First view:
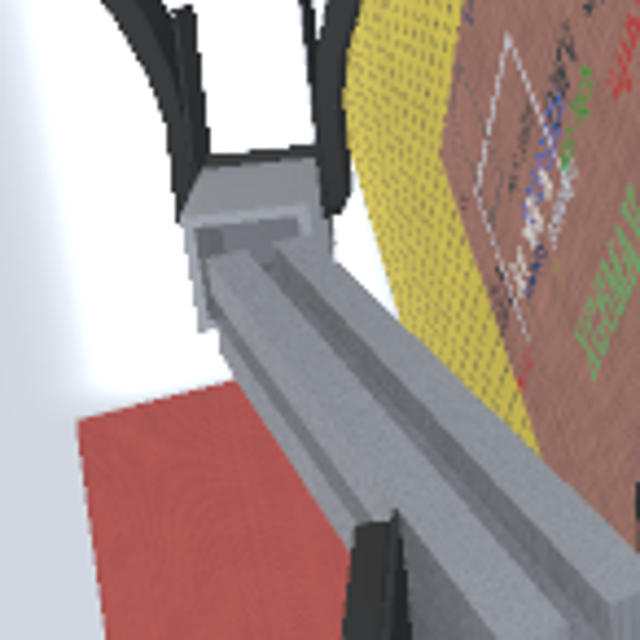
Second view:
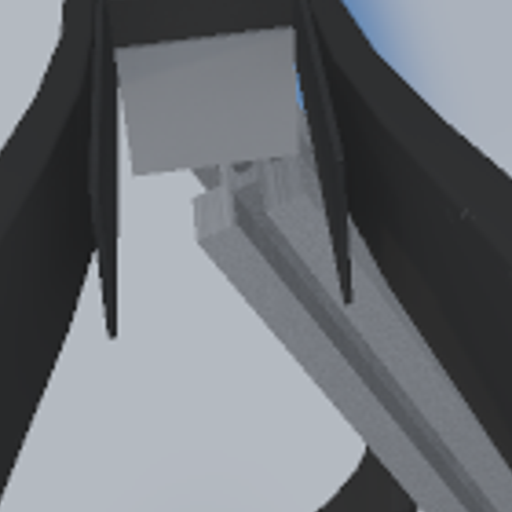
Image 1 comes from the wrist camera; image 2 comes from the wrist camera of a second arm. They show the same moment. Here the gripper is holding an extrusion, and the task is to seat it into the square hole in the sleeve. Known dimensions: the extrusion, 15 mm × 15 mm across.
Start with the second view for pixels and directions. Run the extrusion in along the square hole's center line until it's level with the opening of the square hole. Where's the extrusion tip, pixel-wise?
[238, 96]
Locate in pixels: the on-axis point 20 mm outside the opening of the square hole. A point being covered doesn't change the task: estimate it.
[219, 192]
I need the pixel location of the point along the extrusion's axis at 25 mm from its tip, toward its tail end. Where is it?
[321, 263]
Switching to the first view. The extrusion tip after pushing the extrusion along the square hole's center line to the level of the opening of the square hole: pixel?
[274, 258]
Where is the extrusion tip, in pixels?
[265, 294]
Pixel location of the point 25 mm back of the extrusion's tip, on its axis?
[319, 359]
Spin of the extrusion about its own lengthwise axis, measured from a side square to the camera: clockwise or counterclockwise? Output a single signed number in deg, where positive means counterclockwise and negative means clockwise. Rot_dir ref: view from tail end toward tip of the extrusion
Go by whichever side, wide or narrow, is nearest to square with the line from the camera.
-28
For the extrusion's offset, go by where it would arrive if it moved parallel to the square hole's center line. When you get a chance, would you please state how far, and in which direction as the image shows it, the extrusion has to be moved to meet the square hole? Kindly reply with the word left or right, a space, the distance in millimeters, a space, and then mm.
left 2.7 mm
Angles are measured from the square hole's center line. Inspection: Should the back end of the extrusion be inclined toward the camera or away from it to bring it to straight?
The back end should be inclined 10° away from the camera.
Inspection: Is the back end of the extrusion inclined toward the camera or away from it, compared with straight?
The back end is inclined 10° toward the camera.
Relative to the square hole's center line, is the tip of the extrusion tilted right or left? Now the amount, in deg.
20 degrees left
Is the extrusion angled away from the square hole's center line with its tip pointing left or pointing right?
left
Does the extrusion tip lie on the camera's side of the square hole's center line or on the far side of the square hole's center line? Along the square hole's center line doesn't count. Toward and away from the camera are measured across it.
camera's side
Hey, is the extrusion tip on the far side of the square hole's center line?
no
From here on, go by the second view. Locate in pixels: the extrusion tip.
[243, 160]
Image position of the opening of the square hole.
[209, 90]
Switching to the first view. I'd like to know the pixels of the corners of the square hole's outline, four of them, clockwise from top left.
[193, 227], [297, 215], [310, 308], [208, 321]
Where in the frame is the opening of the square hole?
[253, 268]
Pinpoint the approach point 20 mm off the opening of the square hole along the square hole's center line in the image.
[234, 329]
